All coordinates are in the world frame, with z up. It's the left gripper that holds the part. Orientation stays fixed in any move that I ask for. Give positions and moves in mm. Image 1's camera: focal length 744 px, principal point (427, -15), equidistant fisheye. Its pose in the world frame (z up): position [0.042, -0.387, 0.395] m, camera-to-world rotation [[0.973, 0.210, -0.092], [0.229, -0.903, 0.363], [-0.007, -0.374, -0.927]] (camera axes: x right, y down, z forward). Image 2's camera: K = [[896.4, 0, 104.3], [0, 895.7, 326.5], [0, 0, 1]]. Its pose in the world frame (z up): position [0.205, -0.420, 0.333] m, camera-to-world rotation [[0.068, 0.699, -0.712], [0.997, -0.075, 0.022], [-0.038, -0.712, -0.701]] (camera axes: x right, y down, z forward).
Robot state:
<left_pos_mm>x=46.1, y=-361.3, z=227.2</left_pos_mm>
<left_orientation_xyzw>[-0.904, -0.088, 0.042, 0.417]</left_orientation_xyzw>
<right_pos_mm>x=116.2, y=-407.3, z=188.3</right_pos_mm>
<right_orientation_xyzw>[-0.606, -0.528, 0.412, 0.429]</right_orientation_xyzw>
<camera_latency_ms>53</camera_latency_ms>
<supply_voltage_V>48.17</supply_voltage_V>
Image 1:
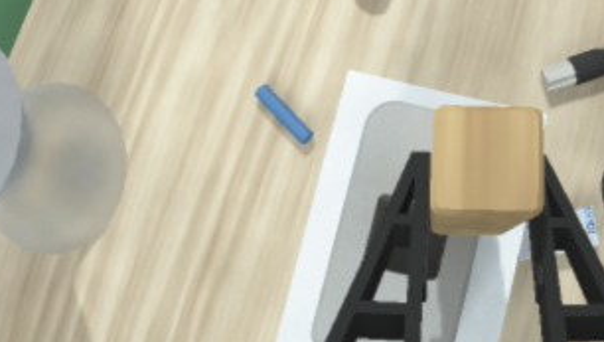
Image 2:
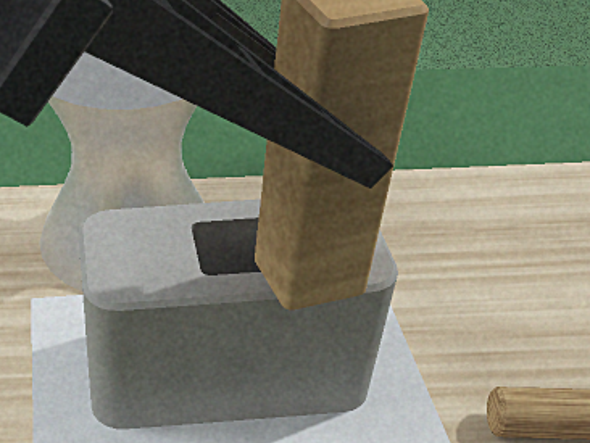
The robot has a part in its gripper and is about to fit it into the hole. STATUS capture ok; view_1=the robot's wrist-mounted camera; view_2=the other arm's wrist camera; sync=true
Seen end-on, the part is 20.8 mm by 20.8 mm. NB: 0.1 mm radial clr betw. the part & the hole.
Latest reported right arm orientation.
[-0.606, -0.528, 0.412, 0.429]

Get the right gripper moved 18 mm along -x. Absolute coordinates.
x=98.2, y=-407.3, z=188.3

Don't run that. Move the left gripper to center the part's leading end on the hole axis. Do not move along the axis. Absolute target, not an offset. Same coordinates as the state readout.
x=32.1, y=-375.9, z=227.2
